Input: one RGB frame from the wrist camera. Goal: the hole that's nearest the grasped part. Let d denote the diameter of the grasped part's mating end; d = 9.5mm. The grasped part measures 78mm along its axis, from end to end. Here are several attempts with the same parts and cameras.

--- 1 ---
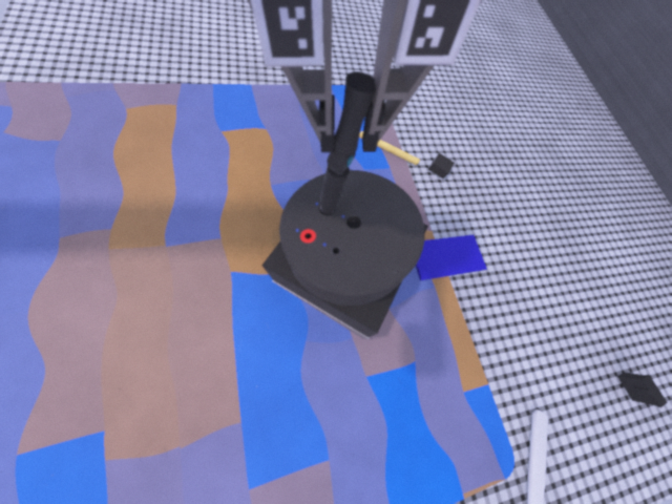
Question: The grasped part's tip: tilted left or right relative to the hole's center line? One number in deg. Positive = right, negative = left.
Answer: -10

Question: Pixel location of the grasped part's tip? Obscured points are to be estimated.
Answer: (327, 209)

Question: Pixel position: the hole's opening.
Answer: (327, 209)

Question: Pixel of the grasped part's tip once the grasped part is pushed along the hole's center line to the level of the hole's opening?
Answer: (327, 210)

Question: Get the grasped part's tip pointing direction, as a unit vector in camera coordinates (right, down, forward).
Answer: [-0.16, 0.40, 0.90]

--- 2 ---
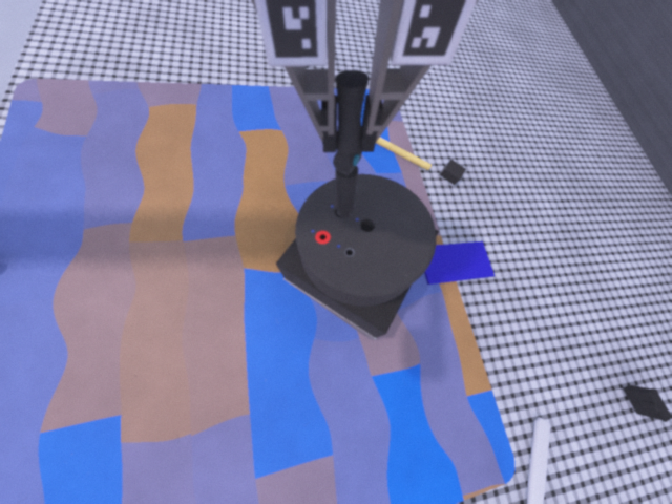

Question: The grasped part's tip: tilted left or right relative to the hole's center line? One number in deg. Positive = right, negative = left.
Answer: 2

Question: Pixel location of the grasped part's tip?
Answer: (344, 212)

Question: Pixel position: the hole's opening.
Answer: (341, 211)

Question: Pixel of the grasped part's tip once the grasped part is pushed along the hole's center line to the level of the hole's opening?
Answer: (344, 218)

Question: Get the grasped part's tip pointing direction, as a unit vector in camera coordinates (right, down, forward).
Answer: [0.03, 0.45, 0.89]

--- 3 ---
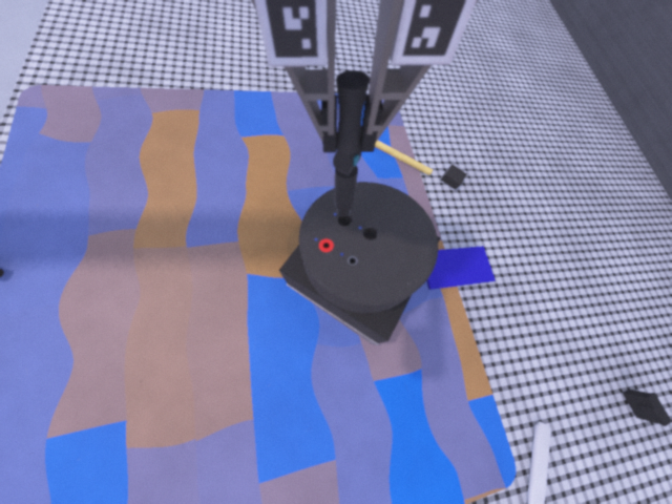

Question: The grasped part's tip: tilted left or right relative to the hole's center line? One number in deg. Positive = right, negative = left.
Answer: 1

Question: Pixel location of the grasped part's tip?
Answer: (343, 211)

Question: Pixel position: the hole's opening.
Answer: (344, 219)

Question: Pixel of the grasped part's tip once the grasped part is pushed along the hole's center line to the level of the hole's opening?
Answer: (342, 219)

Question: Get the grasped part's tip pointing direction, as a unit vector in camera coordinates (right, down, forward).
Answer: [0.02, 0.43, 0.90]

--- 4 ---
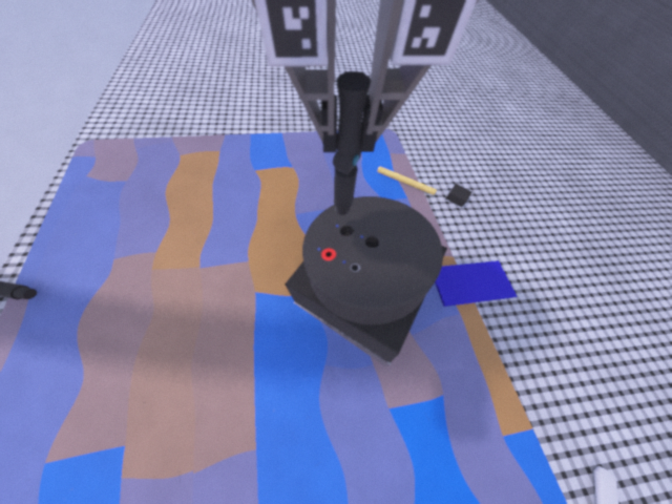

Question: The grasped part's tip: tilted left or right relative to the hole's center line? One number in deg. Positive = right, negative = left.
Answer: -5

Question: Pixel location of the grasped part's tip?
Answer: (342, 209)

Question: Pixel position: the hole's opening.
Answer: (346, 230)

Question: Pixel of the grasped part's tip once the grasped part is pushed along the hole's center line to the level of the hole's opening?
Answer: (343, 226)

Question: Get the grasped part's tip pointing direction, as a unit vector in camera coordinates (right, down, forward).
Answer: [0.01, 0.41, 0.91]

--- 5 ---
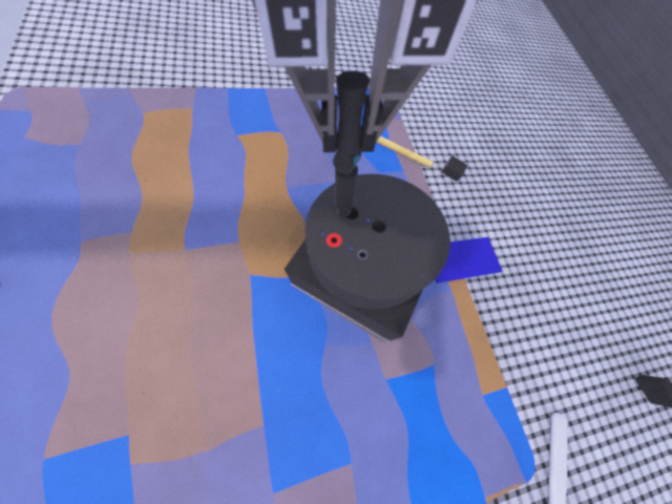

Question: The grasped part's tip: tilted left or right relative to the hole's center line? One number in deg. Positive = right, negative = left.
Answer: 1

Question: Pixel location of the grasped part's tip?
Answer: (343, 211)

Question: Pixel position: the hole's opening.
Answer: (351, 213)

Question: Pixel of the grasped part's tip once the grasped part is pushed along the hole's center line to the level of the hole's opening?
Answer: (343, 213)

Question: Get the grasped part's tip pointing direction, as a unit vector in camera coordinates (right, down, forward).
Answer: [0.02, 0.43, 0.90]
